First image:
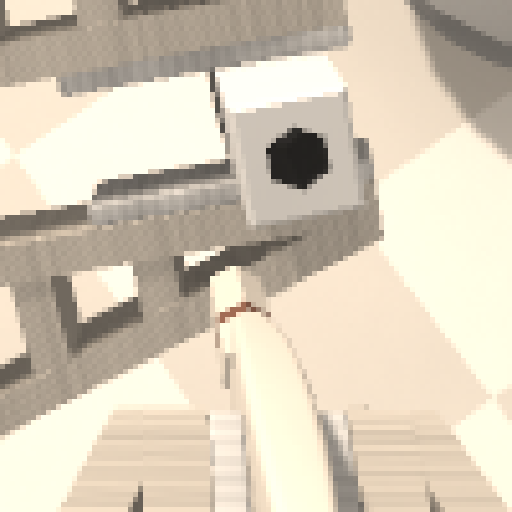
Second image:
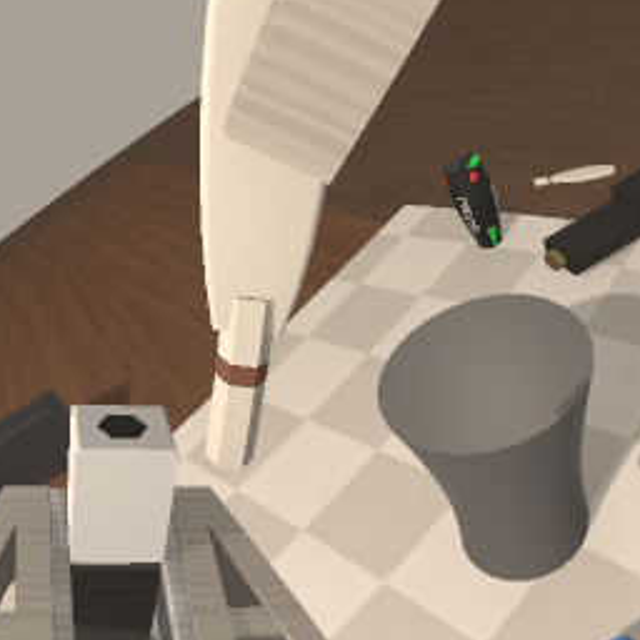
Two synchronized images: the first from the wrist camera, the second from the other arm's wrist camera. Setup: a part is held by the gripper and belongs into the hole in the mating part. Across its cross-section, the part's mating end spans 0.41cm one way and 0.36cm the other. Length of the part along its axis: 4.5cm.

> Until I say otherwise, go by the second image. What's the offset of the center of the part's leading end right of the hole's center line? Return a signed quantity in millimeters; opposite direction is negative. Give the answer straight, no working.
9.6

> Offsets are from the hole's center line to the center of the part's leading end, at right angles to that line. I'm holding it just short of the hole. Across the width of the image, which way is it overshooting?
To the right.

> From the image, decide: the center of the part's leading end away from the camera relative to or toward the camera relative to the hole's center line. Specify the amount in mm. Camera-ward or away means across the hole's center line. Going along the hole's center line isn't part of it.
toward, 4.0 mm

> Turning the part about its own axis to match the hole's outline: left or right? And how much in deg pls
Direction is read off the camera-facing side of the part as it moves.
right, 13°

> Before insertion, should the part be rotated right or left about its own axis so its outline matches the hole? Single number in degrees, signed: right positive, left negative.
13

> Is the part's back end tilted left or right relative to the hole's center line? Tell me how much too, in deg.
left, 1°
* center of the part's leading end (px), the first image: (234, 291)
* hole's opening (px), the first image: (298, 159)
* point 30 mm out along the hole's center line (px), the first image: (371, 320)
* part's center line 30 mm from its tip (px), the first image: (279, 483)
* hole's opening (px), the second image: (122, 426)
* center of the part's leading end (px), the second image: (229, 457)
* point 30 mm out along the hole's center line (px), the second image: (143, 83)
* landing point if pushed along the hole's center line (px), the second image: (227, 464)
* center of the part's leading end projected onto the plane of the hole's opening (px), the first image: (233, 287)
